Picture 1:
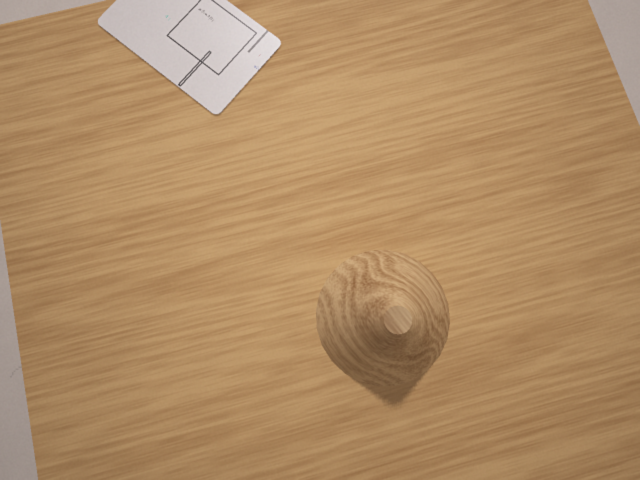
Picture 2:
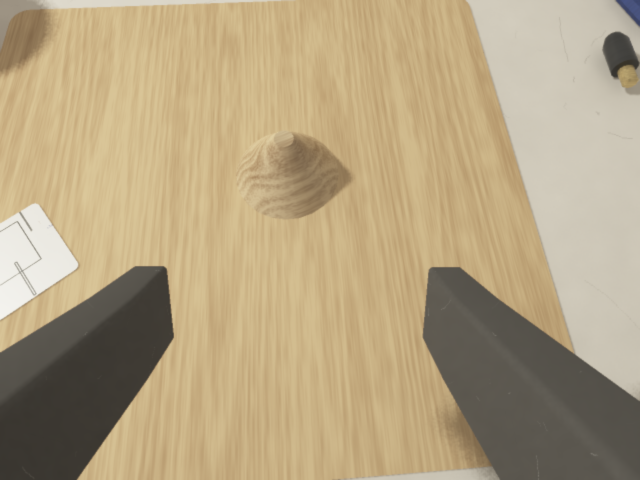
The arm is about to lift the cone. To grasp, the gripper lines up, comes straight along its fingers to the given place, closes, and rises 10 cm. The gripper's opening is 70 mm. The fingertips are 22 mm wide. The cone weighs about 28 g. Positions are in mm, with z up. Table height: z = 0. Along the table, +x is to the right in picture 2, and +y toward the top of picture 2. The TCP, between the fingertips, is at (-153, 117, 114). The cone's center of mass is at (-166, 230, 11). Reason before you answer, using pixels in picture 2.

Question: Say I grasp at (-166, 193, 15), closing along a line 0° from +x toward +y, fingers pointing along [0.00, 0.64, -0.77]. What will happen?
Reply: Open fingertips: (222, 215) and (346, 216)
Their height above the table: 15 mm
Way in: clear.
Between the pads: nothing. They close 10 mm short of it.
Answer: The fingers miss it, and close on air.
